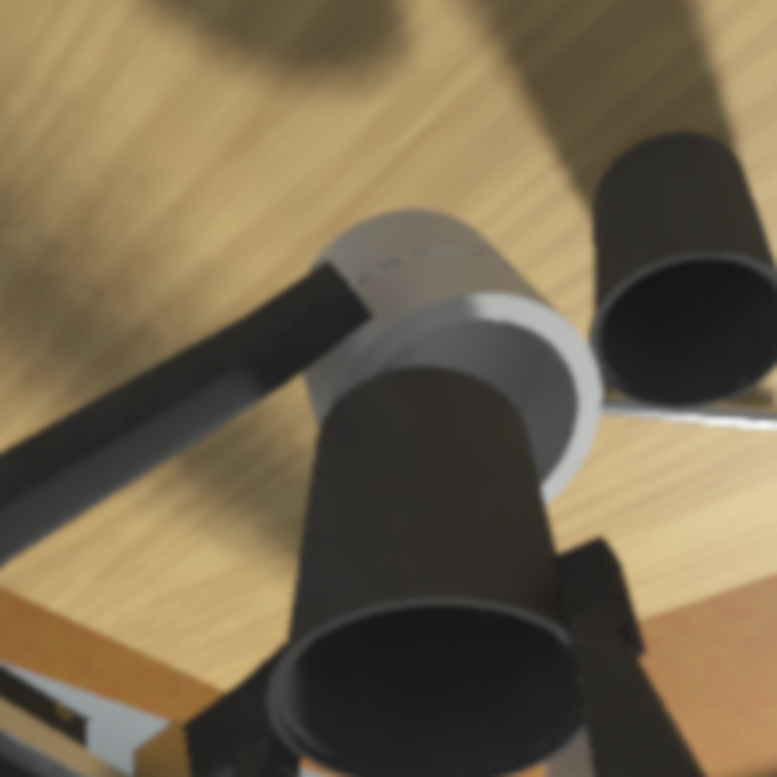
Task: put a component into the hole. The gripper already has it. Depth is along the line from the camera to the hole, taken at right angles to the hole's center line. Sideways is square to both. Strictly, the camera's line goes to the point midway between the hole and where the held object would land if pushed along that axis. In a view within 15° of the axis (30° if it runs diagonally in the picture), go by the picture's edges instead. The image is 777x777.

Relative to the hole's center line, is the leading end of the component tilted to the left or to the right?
right
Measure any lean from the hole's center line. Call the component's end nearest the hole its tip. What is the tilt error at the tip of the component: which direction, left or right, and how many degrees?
Right, 14°
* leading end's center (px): (422, 456)
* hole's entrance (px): (467, 430)
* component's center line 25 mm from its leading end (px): (426, 548)
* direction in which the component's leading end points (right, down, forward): [-0.02, -0.67, 0.74]
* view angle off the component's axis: 40°
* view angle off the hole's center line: 35°
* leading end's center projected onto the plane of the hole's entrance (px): (415, 442)
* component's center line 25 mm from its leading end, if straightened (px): (458, 532)
